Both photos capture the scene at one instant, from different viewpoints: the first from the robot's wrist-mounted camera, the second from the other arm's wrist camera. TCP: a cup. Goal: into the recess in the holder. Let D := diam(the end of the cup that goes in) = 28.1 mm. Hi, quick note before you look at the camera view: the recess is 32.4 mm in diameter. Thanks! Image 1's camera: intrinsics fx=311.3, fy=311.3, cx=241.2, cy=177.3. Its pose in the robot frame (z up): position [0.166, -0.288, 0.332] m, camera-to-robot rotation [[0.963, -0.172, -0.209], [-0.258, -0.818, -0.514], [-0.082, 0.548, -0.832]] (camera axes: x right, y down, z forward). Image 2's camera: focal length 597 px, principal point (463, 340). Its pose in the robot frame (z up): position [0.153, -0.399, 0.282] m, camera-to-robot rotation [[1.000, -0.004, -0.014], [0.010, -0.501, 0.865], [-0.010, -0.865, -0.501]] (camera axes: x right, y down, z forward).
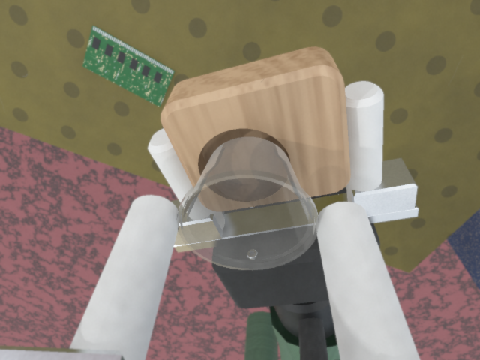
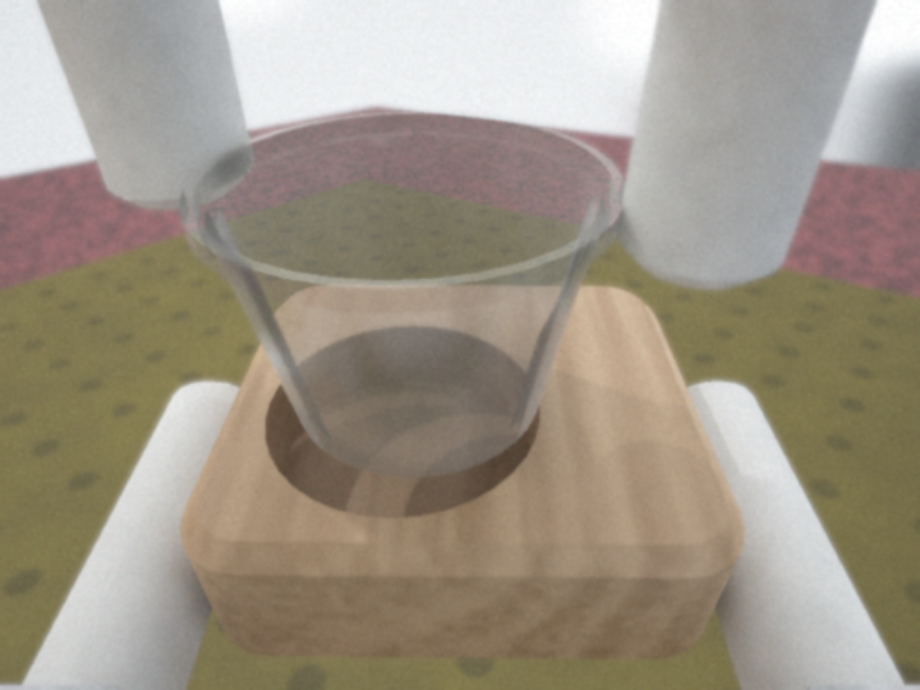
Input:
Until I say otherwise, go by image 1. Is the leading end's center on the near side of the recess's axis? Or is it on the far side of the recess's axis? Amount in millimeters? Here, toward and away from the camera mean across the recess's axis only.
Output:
1.0 mm to the near side
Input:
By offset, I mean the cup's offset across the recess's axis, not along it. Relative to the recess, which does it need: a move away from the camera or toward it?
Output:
away
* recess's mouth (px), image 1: (244, 168)
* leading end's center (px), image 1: (249, 171)
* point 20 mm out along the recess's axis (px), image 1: (242, 210)
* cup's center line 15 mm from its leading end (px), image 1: (248, 202)
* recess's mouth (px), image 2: (404, 404)
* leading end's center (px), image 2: (419, 383)
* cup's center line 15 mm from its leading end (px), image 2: (413, 273)
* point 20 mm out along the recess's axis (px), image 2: (392, 257)
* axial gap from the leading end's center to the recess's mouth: 2.9 mm
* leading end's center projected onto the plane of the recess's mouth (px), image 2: (420, 401)
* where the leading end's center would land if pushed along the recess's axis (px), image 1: (249, 166)
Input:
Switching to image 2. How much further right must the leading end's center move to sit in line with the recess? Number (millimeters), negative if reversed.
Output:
-2.0
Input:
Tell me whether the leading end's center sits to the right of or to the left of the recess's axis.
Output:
right
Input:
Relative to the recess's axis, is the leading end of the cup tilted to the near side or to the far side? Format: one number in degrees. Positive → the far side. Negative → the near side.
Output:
0
